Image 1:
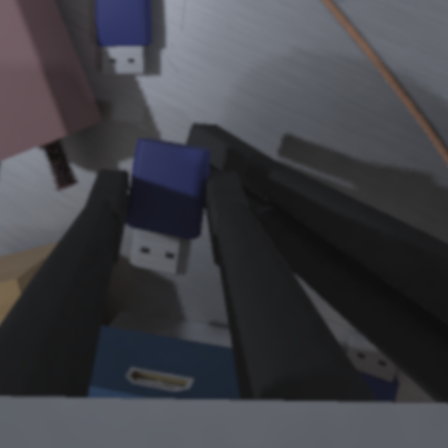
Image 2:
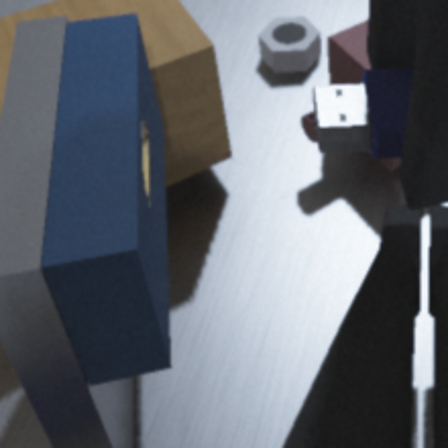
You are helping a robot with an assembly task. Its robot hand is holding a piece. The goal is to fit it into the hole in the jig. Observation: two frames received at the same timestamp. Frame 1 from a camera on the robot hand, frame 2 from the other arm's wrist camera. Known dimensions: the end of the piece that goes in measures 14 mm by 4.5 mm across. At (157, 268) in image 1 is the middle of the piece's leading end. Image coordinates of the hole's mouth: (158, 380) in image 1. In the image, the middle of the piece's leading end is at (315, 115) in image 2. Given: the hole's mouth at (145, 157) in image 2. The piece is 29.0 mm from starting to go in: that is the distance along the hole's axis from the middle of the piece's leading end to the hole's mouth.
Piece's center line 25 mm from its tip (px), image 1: (171, 164)
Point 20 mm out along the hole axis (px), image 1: (160, 299)
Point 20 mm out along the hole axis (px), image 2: (265, 137)
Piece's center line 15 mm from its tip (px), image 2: (400, 111)
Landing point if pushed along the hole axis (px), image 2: (142, 144)
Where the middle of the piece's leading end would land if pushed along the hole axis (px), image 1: (154, 387)

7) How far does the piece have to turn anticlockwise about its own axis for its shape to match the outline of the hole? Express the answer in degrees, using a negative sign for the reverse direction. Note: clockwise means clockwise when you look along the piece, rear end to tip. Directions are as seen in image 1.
-1

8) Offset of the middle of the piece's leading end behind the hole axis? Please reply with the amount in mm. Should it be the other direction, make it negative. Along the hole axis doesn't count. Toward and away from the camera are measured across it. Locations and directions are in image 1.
-3.4

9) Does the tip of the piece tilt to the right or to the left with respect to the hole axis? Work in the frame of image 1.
Left

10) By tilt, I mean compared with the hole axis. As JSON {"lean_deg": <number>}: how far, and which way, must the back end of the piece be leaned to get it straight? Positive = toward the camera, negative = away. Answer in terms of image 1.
{"lean_deg": 4}

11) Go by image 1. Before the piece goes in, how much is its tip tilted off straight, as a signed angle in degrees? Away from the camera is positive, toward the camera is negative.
-4°
